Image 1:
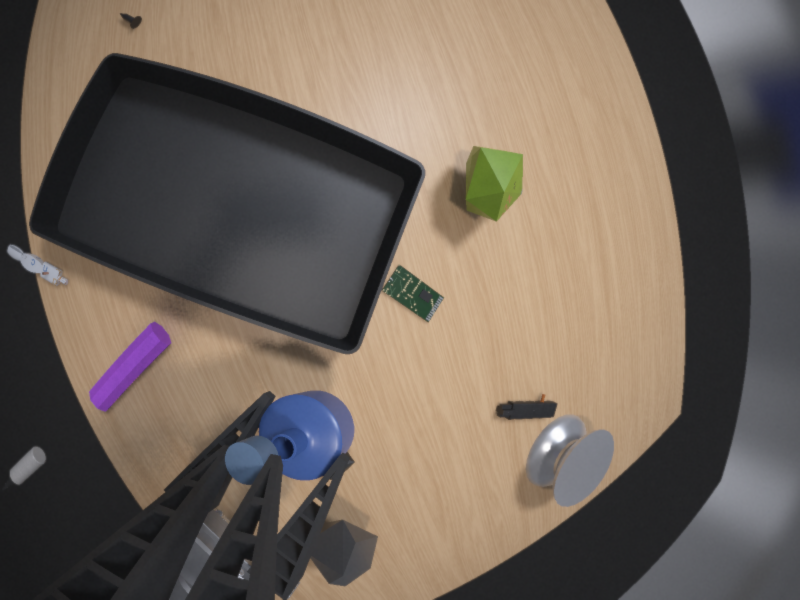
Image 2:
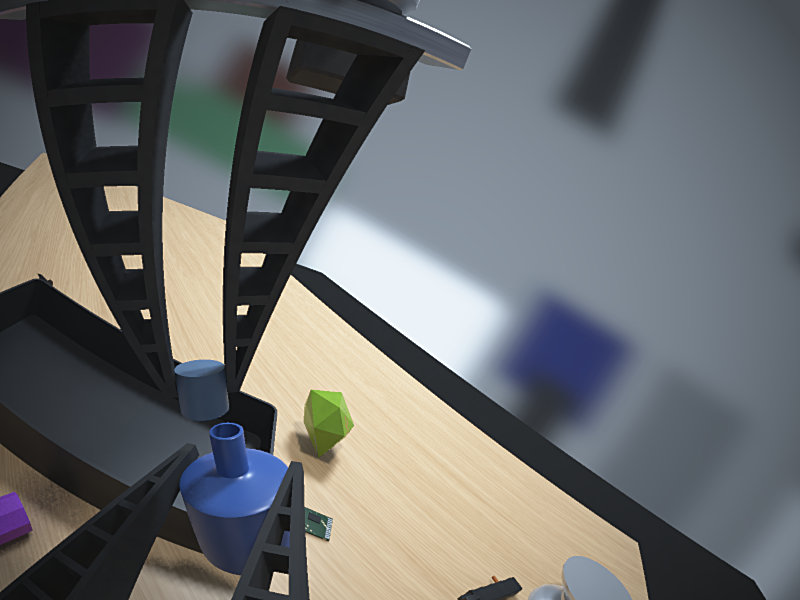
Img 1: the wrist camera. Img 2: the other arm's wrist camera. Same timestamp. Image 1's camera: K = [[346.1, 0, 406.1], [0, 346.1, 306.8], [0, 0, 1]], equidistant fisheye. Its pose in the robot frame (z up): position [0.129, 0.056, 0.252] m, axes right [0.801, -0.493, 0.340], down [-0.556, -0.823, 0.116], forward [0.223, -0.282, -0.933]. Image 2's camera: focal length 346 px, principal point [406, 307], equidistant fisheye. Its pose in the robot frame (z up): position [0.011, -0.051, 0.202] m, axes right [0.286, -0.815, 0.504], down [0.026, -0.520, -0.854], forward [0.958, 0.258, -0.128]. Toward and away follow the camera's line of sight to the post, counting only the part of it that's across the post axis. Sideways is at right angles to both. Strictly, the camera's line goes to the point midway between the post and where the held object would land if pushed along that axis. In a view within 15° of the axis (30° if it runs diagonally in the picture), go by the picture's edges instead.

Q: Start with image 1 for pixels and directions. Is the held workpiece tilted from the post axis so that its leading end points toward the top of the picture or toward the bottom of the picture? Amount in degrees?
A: 0.3° up
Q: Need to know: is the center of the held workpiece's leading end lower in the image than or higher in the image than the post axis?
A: Lower
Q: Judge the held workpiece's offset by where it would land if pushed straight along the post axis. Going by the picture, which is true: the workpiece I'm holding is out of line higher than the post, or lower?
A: lower
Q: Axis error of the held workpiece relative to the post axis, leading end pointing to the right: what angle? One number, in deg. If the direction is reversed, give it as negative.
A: 0.4
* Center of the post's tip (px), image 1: [282, 448]
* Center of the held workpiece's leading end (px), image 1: [260, 455]
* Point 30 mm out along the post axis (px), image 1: [248, 467]
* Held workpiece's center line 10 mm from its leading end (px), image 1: [248, 461]
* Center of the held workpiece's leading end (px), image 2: [205, 409]
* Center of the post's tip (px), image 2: [225, 430]
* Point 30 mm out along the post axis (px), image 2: [215, 340]
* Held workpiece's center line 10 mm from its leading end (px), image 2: [200, 379]
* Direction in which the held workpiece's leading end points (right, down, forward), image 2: [-0.05, 0.99, 0.16]
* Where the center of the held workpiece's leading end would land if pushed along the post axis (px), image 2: [209, 435]
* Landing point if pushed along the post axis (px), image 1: [269, 450]
